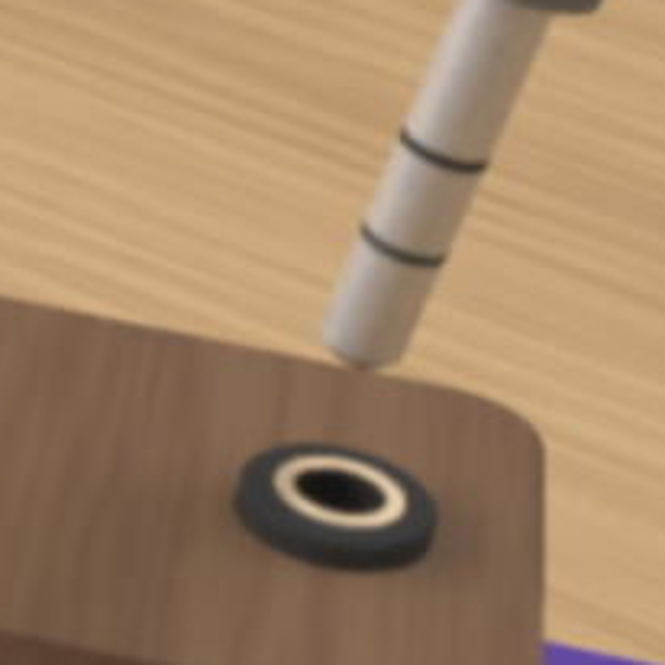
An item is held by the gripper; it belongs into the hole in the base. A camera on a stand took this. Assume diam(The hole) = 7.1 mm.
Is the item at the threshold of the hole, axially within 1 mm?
no
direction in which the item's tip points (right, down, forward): [-0.25, 0.81, 0.53]
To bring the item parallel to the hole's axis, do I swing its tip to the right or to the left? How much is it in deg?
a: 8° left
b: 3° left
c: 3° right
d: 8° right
d
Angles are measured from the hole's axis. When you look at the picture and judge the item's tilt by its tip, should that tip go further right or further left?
The tip should go further right.
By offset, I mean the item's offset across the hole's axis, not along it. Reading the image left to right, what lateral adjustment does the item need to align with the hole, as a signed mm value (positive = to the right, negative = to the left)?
+1.4 mm
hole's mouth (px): [339, 491]
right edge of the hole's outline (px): [388, 503]
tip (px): [355, 353]
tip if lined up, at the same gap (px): [371, 368]
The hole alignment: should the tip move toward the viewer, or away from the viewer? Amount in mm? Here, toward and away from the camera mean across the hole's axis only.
1.8 mm toward
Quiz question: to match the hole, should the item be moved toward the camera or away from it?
Toward it
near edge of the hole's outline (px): [333, 514]
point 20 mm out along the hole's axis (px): [403, 245]
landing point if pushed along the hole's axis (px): [324, 475]
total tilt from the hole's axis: 8°
